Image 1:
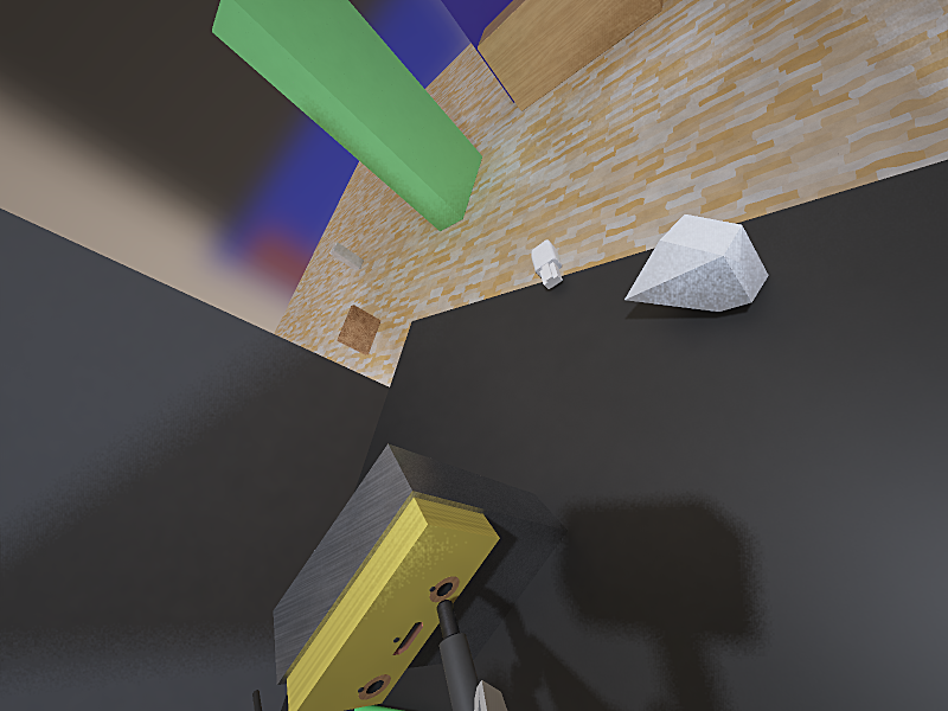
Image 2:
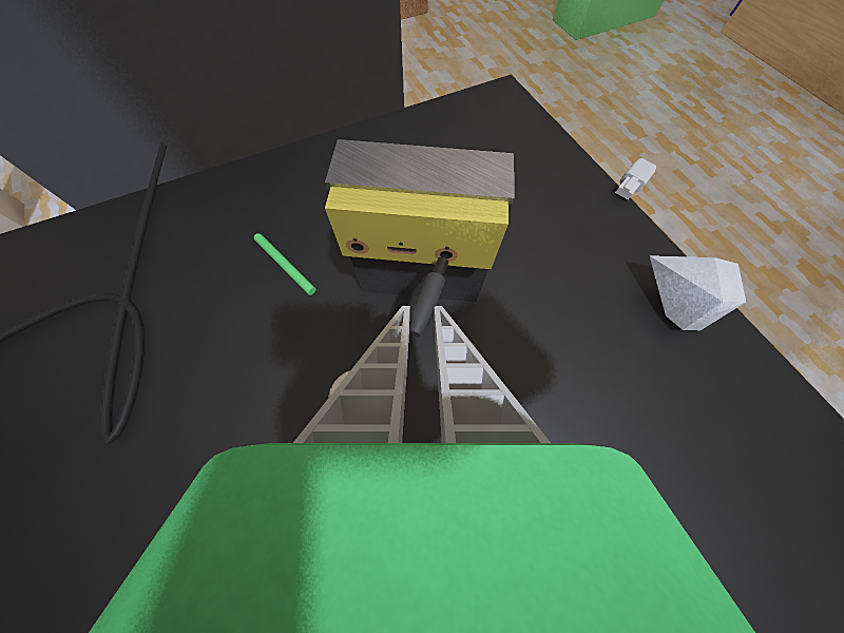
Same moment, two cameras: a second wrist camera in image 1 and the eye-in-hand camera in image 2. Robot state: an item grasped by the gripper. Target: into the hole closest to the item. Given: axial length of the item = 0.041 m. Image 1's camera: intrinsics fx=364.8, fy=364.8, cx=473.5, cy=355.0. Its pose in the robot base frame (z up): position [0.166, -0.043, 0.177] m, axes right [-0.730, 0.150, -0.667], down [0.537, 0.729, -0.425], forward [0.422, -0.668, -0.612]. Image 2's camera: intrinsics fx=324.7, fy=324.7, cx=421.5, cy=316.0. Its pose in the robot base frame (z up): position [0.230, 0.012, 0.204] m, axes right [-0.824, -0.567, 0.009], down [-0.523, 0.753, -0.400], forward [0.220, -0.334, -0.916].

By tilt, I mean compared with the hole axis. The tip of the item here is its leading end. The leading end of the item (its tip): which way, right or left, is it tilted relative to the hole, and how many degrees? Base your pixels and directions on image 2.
Right, 14.0°
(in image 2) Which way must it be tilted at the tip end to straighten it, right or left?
left
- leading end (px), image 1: [443, 602]
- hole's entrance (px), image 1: [444, 589]
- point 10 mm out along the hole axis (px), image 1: [457, 616]
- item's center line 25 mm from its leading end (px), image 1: [466, 697]
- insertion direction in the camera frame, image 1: [-0.48, -0.38, 0.79]
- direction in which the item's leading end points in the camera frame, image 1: [-0.32, -0.56, 0.76]
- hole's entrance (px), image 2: [446, 254]
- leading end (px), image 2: [443, 259]
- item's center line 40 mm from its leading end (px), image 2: [414, 332]
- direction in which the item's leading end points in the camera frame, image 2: [0.34, -0.85, 0.39]
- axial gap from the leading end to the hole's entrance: 0.41 cm
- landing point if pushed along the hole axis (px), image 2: [444, 252]
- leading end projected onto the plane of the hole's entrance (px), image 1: [438, 591]
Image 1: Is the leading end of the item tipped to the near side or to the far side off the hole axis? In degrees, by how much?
near side, 7.8°
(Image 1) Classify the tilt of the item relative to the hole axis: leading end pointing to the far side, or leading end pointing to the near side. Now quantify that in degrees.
near side, 7.8°
